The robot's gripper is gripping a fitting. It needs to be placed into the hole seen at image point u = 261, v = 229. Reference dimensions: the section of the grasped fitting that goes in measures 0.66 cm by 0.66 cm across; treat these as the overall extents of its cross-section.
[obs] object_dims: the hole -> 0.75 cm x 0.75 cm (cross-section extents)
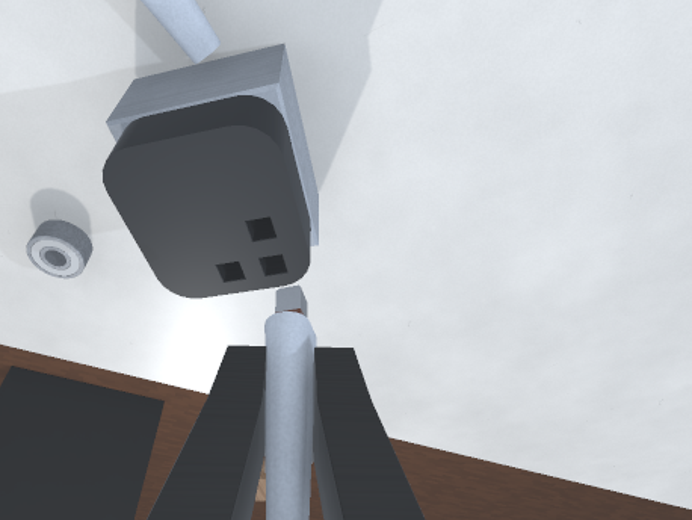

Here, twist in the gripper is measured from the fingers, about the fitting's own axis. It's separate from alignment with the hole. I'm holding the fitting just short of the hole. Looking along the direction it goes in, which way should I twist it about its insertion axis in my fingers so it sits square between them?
Clockwise

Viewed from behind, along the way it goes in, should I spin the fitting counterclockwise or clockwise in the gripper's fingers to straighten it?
clockwise

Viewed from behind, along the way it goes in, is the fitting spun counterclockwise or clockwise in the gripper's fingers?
counterclockwise

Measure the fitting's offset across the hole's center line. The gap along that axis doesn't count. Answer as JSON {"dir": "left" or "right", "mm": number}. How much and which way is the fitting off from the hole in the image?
{"dir": "right", "mm": 10.3}

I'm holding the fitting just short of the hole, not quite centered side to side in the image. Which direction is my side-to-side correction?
Leftward.

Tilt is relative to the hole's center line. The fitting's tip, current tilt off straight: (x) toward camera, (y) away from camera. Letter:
x

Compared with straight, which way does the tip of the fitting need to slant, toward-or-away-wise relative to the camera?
Away from the camera

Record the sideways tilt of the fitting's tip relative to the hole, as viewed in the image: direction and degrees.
Left, 2°

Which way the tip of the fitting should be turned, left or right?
It should be turned to the right.

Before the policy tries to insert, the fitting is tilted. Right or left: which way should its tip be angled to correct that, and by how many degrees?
Right, 2 degrees
